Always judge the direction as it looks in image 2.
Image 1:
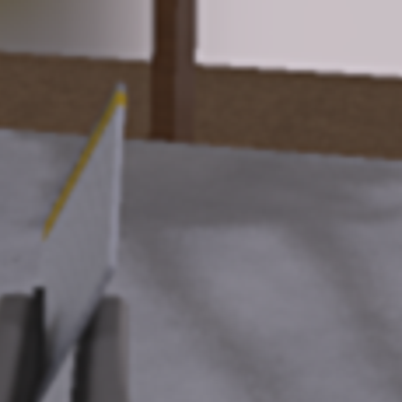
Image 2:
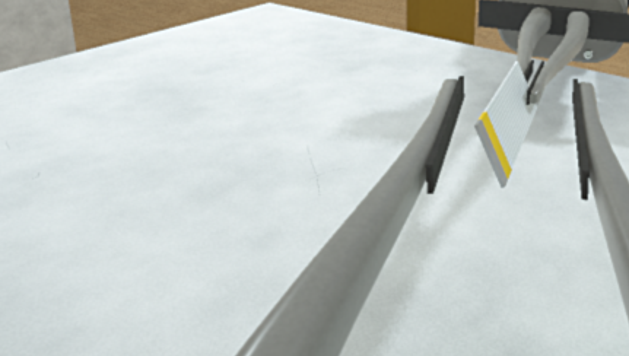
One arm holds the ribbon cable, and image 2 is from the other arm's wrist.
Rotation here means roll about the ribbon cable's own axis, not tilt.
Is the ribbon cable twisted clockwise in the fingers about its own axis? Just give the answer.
no
